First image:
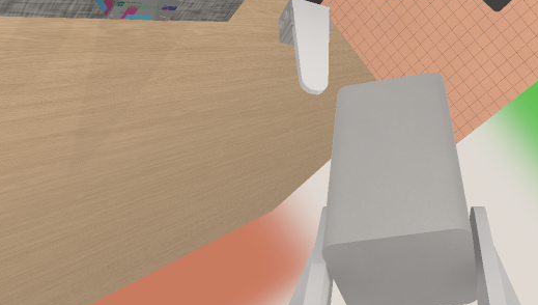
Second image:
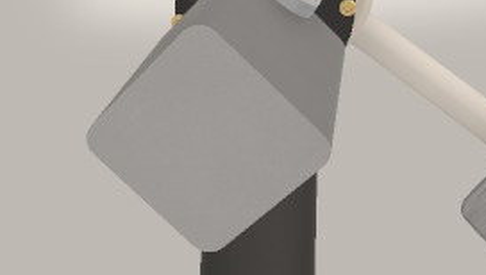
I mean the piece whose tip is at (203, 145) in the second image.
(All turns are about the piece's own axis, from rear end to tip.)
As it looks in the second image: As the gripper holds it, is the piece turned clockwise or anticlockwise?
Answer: Clockwise

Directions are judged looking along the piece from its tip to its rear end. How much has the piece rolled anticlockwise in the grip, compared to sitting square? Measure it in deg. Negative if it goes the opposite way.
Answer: -9

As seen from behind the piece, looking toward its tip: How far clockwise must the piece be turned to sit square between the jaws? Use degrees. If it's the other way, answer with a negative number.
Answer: 9

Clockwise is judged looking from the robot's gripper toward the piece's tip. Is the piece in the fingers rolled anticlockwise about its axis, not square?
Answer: Yes
